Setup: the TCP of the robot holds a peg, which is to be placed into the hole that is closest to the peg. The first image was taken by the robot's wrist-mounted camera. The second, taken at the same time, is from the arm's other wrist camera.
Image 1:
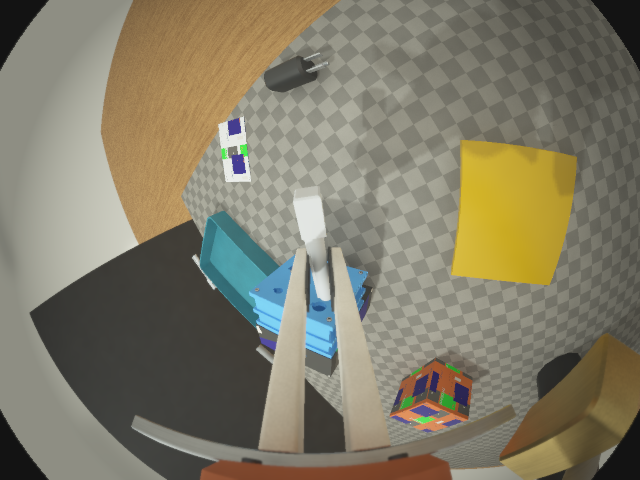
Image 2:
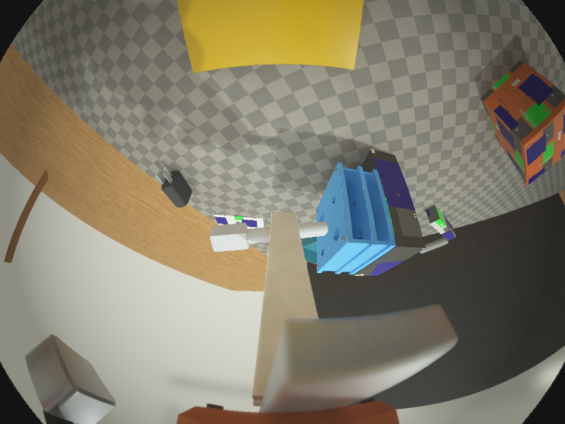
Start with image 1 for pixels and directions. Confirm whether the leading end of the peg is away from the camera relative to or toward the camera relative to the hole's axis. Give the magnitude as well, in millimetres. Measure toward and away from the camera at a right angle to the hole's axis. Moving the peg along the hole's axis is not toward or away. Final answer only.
0.4 mm away
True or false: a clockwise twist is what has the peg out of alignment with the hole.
False
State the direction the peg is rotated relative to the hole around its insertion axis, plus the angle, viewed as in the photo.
counterclockwise, 29°
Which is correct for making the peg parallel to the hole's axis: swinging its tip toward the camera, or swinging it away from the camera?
toward
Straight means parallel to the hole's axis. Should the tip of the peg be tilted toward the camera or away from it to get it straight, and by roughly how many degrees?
Toward the camera, 10°
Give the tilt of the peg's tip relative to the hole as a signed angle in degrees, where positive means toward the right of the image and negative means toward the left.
+7°
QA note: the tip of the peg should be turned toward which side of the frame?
Left
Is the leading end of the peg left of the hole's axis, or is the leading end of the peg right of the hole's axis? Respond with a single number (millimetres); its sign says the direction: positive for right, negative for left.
5.4
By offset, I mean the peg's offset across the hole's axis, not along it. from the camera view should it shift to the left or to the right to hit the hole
to the left
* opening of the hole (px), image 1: [319, 306]
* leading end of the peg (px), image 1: [326, 296]
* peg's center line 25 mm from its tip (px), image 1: [322, 273]
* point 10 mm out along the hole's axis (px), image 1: [319, 296]
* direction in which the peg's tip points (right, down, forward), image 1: [0.14, 0.79, 0.60]
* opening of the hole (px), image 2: [336, 234]
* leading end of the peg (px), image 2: [325, 227]
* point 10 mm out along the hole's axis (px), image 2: [324, 233]
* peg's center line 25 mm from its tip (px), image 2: [293, 231]
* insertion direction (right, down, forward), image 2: [0.99, 0.12, 0.06]
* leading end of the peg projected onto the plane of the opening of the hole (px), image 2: [338, 228]
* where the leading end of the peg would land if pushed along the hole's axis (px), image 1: [326, 306]
